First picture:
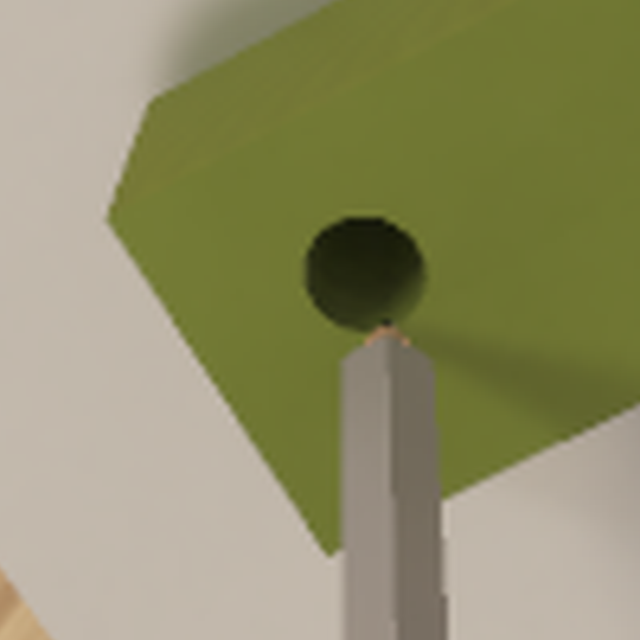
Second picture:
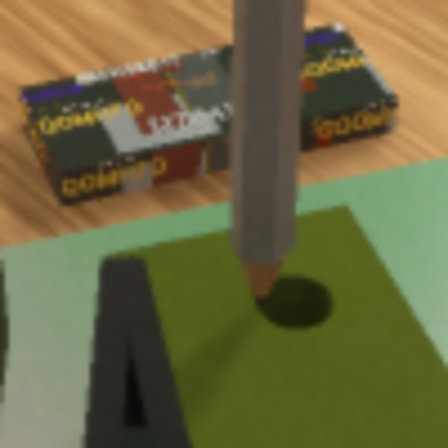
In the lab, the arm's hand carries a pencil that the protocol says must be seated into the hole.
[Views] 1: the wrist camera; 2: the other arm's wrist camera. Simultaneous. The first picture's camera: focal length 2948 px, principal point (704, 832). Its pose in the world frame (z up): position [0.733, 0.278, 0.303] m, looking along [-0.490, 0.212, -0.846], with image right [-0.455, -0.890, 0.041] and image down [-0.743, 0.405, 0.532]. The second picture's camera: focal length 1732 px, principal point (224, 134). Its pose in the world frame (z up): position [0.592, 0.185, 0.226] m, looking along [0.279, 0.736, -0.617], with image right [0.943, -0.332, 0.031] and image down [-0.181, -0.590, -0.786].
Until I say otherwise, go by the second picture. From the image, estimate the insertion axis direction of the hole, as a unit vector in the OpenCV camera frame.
[-0.03, 0.79, 0.62]
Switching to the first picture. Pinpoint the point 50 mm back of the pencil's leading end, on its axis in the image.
(393, 610)
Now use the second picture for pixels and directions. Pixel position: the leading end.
(260, 305)
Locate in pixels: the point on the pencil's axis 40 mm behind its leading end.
(267, 68)
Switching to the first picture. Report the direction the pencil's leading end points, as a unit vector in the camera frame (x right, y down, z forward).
[-0.10, -0.54, 0.83]
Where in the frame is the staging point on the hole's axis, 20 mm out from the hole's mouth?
(351, 370)
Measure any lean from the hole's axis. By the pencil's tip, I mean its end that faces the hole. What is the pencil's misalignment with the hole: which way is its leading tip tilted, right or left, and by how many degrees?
Left, 3 degrees
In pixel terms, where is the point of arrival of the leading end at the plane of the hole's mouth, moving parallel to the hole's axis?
(386, 324)
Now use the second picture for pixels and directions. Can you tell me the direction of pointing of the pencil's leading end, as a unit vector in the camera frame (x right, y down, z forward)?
[-0.01, 0.75, 0.66]
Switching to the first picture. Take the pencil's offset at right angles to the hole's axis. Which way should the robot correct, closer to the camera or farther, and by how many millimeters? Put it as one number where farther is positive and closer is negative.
-4.1 mm
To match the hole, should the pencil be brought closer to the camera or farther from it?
Closer
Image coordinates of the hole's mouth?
(365, 274)
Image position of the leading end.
(386, 325)
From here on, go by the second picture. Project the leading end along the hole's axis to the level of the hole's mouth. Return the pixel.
(260, 306)
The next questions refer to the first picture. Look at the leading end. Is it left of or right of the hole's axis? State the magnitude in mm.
Right, 2.3 mm
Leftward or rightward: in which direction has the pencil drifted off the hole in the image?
Rightward
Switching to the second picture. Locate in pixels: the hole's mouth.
(295, 302)
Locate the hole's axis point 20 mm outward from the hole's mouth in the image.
(304, 185)
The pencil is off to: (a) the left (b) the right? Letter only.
a
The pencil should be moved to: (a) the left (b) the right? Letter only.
b
